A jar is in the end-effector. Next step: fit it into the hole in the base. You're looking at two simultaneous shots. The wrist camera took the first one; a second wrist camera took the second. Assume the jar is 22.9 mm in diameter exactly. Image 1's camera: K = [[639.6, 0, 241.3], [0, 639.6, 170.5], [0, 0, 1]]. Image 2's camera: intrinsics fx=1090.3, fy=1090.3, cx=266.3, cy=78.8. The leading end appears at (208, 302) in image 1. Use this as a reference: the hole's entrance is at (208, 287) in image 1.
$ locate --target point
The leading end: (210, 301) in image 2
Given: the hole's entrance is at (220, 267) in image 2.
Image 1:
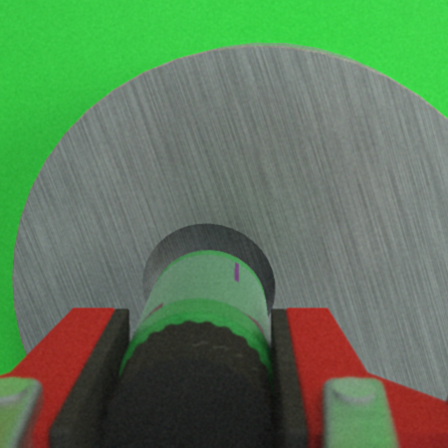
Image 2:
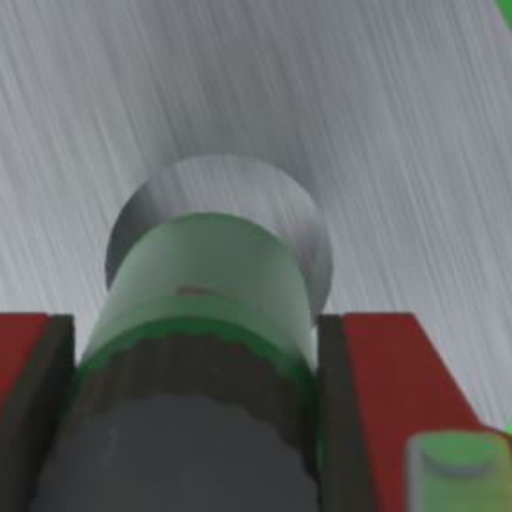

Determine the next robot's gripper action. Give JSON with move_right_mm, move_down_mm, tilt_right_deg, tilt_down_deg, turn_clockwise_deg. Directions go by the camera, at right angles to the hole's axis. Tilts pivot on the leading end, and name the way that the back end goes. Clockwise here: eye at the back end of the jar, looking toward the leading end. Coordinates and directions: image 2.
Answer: {"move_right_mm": 1.6, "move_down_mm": -1.5, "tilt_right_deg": 5, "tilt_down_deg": -5, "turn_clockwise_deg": 0}
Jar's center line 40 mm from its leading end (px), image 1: (194, 401)
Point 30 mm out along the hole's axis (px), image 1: (185, 356)
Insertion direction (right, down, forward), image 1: [0.08, -0.22, 0.97]
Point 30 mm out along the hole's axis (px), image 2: (232, 336)
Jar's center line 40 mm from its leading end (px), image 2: (185, 470)
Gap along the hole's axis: 11 mm
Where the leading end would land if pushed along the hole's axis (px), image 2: (207, 279)
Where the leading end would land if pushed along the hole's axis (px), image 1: (215, 281)

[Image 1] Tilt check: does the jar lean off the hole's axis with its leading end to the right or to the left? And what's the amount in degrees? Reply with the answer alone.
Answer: Left, 3°

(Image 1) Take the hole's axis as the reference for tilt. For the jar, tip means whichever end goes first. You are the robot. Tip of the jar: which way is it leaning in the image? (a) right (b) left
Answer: b

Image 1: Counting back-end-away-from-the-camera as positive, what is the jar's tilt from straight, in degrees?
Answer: -6 degrees

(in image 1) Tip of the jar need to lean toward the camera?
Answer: Yes
